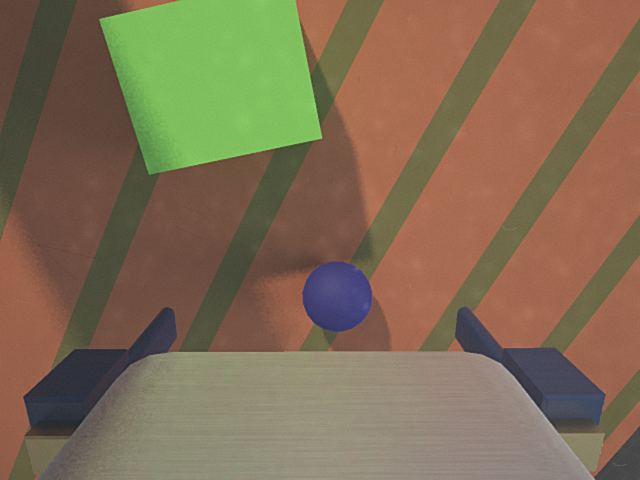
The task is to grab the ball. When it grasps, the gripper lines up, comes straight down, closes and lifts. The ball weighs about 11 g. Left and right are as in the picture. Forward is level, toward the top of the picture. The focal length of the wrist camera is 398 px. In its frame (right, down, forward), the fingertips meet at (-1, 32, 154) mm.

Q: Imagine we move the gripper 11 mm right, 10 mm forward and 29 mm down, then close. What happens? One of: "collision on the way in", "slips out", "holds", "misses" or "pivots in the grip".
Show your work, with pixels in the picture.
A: Open fingertips: (220, 272) and (460, 272)
Their height above the table: 23 mm
Way in: clear.
The fingers overlap it by 8 mm from their tips.
They meet a corner or a slope.
That's too steep for friction to hold.
Answer: slips out

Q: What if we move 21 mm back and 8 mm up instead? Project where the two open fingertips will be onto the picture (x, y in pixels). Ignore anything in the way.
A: (174, 383) and (457, 382)

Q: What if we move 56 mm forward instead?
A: (159, 177) and (470, 177)

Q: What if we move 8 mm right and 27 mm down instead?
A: (213, 295) and (453, 295)

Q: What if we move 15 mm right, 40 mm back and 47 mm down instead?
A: (242, 350) and (447, 349)

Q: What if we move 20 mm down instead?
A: (191, 302) and (440, 302)

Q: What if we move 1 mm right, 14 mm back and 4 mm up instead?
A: (180, 361) and (459, 360)
